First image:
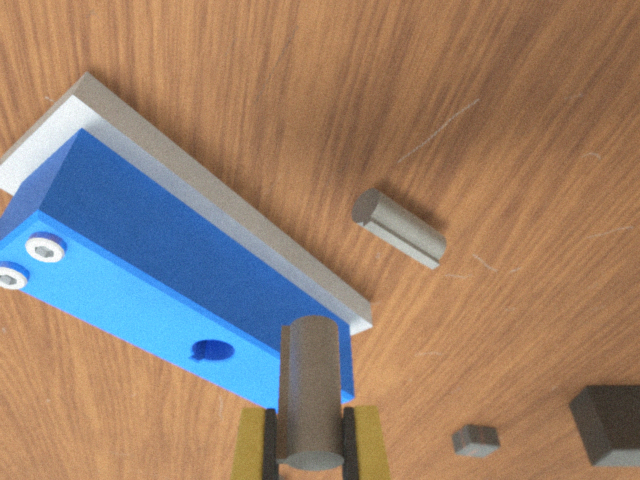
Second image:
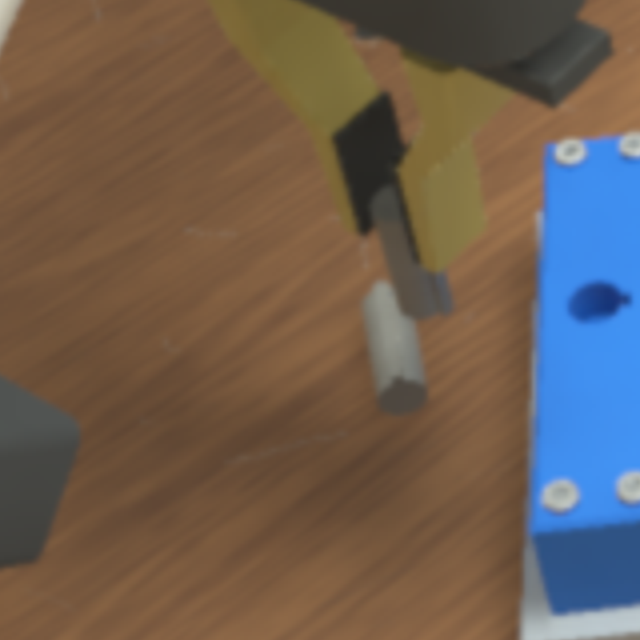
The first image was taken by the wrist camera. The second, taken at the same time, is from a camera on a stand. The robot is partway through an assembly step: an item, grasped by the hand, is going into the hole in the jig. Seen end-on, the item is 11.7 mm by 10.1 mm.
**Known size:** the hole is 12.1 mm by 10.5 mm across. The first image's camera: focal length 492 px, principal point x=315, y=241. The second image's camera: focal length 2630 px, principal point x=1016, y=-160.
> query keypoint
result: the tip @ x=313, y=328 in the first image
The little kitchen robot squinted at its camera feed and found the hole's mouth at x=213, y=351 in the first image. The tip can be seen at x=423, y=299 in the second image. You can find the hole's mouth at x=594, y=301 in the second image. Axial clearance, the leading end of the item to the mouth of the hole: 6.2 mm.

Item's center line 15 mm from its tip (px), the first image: x=314, y=397
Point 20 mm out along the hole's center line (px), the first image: x=201, y=433
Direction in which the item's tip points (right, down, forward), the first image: [-0.01, -0.74, 0.67]
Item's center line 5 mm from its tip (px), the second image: x=419, y=281
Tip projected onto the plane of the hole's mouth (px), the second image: x=429, y=321
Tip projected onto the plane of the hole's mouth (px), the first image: x=313, y=304
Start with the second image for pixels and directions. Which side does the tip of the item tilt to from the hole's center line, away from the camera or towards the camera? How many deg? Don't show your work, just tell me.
0.1° away
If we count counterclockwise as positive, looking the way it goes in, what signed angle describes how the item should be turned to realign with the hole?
38.3°
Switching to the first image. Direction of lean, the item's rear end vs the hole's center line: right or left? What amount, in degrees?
0.2° left
